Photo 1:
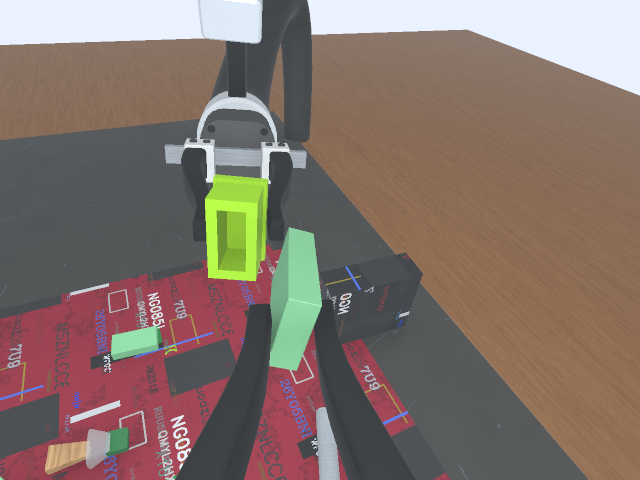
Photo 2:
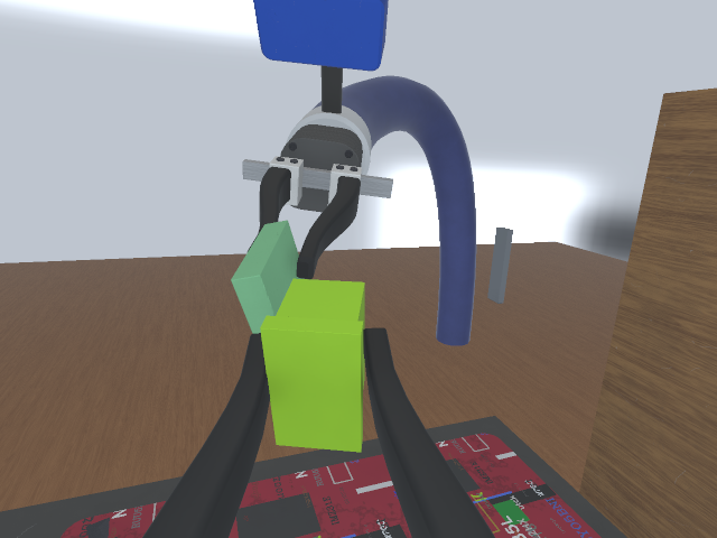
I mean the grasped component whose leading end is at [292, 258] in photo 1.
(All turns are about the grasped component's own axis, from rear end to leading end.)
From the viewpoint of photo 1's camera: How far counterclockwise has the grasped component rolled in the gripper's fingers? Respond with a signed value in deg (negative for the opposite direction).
-19

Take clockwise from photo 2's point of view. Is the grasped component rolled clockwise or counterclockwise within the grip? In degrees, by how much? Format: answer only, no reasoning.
19° counterclockwise
